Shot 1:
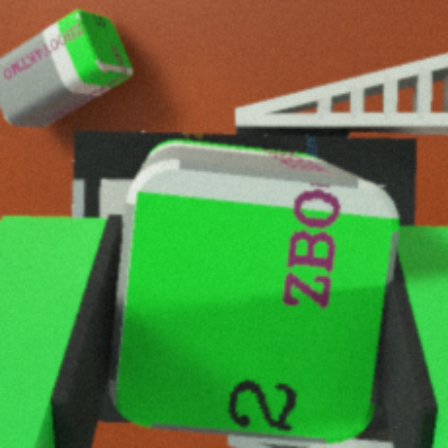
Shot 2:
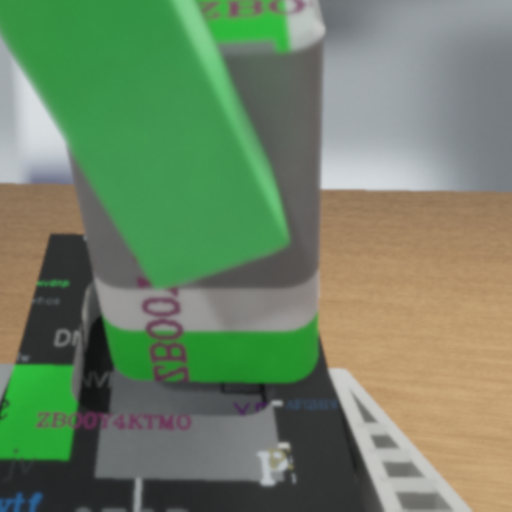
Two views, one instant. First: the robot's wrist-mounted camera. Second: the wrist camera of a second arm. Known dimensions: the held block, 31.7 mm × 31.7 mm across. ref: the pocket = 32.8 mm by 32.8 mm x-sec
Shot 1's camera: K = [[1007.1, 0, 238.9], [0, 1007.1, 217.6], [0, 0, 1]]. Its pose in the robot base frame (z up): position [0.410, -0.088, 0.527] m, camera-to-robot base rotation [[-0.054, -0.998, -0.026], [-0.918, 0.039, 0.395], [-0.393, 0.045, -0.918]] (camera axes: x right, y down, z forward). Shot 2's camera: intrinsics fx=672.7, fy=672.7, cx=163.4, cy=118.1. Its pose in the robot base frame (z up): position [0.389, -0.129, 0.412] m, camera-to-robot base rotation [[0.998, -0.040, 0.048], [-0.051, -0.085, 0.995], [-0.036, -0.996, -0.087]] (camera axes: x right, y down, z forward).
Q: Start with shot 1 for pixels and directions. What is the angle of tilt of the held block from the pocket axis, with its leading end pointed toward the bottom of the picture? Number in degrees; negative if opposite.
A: -6
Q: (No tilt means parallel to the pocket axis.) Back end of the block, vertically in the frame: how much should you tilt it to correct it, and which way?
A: 6°, up
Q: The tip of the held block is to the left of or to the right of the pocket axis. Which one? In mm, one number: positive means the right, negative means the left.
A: 0.5
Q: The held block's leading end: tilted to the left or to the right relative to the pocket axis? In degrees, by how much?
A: 4° left
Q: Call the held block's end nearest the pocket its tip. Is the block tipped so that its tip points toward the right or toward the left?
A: Its tip points toward the left.
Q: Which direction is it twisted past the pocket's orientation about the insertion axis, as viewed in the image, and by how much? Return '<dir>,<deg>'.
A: clockwise,5
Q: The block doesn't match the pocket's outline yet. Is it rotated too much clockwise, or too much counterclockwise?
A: It's rotated too much clockwise.
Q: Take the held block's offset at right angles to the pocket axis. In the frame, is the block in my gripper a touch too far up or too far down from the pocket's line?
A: up
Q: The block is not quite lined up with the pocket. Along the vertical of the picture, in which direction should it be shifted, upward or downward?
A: Downward
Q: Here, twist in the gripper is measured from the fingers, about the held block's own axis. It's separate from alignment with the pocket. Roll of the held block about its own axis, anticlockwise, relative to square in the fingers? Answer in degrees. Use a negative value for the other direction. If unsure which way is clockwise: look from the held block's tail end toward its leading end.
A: -5
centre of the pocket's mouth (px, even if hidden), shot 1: [229, 278]
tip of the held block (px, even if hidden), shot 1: [231, 239]
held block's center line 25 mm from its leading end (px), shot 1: [239, 263]
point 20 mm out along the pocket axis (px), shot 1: [226, 287]
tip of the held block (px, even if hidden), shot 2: [215, 304]
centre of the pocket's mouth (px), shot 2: [173, 334]
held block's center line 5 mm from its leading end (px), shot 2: [213, 283]
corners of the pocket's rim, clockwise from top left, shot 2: [89, 270], [257, 272], [280, 416], [65, 413]
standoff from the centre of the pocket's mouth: 7.3 mm
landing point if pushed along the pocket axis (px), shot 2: [213, 336]
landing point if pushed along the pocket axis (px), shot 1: [232, 238]
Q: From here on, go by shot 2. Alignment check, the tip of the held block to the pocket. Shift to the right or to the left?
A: left
